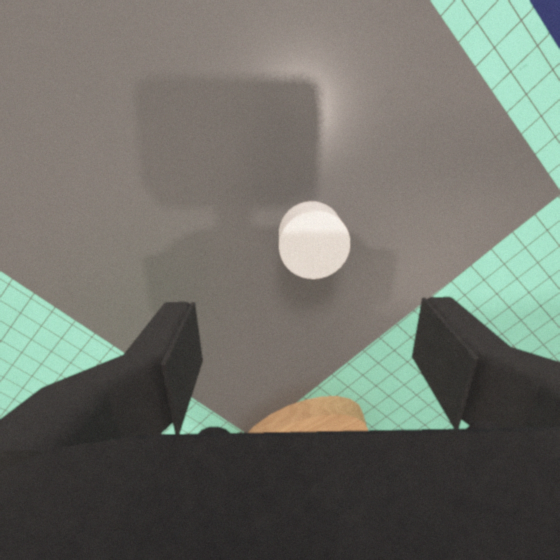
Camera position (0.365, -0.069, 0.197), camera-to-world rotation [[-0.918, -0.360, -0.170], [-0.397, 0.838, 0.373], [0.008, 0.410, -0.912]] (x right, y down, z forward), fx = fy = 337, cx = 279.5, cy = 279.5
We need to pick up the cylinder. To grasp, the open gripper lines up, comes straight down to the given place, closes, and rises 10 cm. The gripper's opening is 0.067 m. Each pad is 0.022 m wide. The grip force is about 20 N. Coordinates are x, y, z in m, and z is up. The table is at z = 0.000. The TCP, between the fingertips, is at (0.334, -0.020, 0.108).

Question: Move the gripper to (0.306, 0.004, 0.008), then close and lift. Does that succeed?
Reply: No
